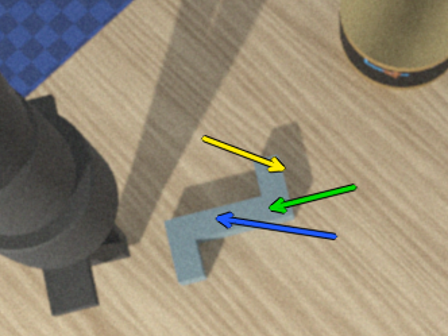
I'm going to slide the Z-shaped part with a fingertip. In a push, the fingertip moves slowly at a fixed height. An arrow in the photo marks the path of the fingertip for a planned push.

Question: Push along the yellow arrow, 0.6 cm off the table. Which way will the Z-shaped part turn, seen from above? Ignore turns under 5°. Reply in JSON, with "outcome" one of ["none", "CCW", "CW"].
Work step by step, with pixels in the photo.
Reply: The push goes from (204, 138) to (282, 168).
In the photo, it goes mostly right.
The center of mass is at (229, 220).
The push's line passes above the center of mass.
Pushing right, above the center of mass, turns it clockwise.
Answer: {"outcome": "CW"}
